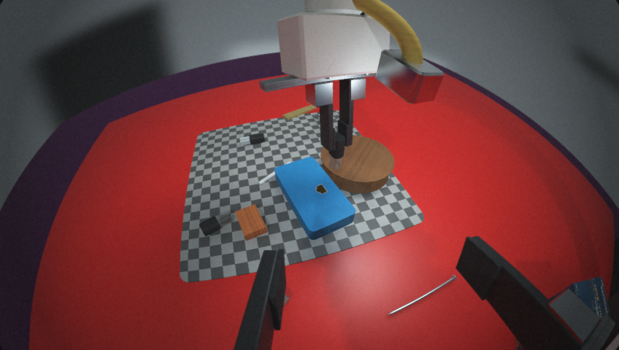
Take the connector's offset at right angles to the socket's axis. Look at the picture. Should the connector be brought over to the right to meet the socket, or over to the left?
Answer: left
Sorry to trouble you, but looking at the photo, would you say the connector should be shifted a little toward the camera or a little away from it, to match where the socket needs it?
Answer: toward
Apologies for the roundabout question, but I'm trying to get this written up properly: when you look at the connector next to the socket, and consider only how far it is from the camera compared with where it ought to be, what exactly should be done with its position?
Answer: Move it closer to the camera
